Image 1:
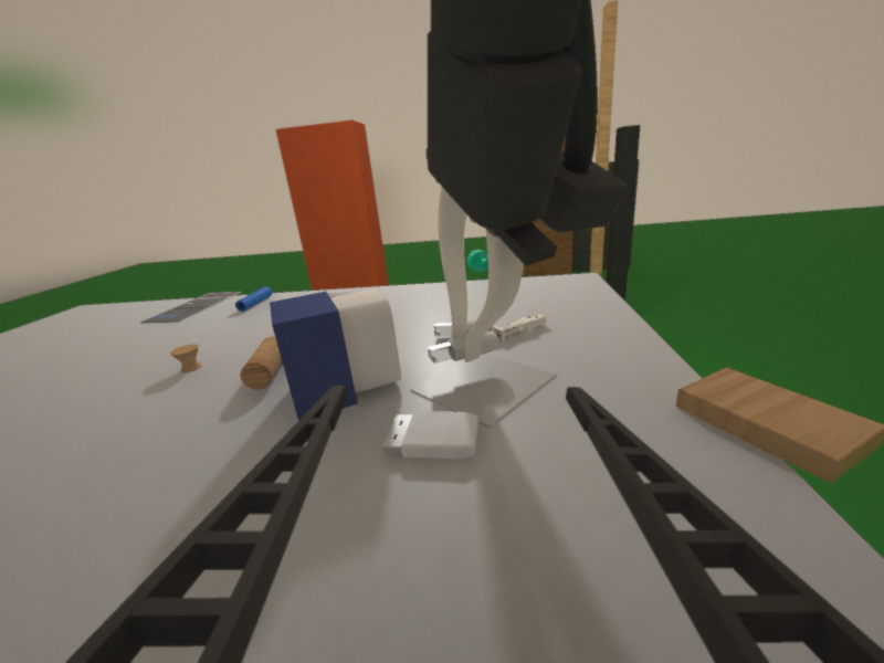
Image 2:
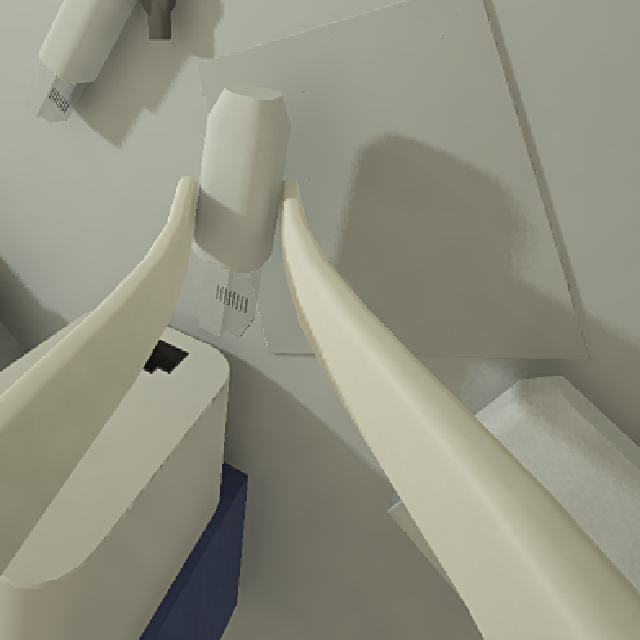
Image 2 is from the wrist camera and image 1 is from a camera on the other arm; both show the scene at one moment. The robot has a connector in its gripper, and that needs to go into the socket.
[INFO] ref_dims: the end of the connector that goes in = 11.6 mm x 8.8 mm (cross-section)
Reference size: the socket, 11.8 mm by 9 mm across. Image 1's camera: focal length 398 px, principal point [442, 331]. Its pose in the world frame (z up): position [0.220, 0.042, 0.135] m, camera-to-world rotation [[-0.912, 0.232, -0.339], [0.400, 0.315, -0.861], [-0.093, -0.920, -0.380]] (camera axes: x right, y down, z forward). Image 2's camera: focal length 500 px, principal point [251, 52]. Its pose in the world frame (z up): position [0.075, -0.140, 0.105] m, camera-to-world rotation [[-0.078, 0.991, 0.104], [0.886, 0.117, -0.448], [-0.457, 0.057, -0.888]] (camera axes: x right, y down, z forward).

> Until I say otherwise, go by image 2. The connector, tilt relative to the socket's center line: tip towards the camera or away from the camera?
Away
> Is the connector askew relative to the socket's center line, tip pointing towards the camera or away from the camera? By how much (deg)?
3.2° away
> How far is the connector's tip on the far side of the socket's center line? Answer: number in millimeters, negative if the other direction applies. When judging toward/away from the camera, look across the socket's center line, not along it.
-16.9
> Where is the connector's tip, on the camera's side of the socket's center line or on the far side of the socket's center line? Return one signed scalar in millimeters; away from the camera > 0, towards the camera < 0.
-16.9
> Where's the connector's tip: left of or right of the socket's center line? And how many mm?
13.8 mm right
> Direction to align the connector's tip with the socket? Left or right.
Left
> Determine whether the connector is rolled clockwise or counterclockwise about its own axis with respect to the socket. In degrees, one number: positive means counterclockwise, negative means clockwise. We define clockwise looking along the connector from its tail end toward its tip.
1.3
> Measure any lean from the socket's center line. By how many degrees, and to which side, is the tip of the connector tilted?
3.0° to the left
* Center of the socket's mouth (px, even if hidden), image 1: [392, 361]
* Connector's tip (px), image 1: [430, 356]
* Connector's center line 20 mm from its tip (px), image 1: [458, 348]
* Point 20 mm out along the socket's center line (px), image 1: [419, 354]
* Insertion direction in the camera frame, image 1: [-0.91, 0.23, -0.34]
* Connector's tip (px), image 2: [222, 317]
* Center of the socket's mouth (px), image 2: [157, 352]
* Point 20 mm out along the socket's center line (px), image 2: [162, 274]
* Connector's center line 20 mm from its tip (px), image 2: [234, 227]
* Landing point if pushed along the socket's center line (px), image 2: [215, 410]
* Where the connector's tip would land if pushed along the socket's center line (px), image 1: [400, 364]
